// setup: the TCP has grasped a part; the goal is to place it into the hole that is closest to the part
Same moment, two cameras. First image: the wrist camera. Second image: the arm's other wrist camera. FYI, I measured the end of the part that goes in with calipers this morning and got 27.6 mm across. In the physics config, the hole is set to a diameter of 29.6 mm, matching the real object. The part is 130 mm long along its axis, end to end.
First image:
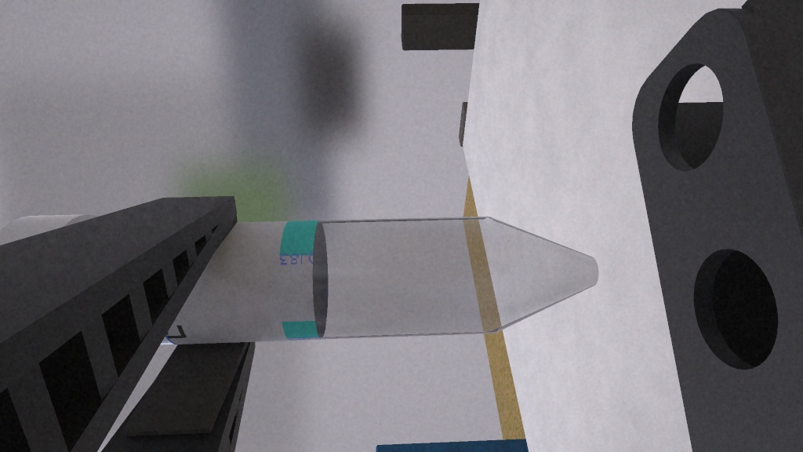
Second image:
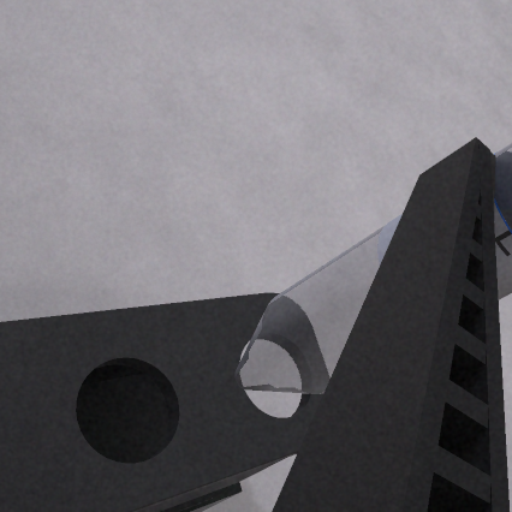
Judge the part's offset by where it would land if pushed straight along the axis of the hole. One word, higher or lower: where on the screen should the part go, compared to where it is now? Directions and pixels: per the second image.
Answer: higher
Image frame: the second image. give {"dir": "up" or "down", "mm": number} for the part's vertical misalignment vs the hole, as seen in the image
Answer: {"dir": "down", "mm": 9.1}
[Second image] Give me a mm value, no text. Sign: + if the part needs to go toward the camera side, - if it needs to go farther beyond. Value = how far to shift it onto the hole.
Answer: 6.7
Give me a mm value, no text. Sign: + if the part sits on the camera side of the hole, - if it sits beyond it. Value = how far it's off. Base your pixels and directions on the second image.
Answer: -6.7
